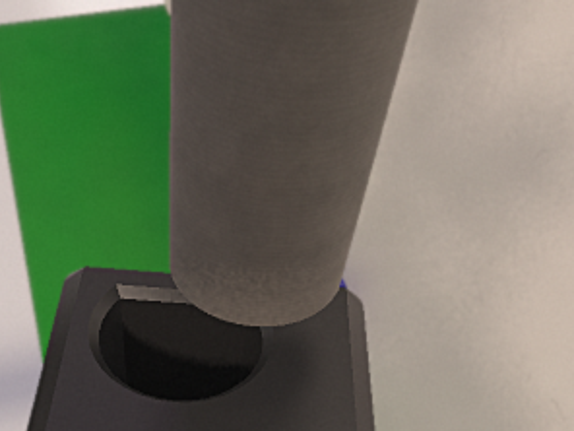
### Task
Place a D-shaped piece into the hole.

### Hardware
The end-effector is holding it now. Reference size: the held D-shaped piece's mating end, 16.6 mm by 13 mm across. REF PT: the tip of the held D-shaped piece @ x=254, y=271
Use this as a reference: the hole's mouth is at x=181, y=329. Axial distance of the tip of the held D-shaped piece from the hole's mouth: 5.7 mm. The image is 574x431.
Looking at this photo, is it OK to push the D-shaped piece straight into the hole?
No. Move the D-shaped piece 7 mm left and 3 mm closer to the camera. Then slide it straight in.
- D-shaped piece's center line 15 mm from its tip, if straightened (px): x=275, y=122
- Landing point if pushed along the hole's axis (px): x=248, y=313
